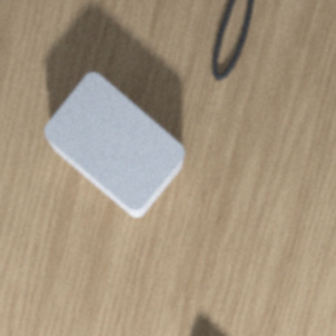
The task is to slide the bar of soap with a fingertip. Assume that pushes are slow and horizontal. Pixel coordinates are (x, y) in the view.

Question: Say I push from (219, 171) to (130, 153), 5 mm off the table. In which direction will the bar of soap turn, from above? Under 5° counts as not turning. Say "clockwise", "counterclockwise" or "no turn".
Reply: no turn
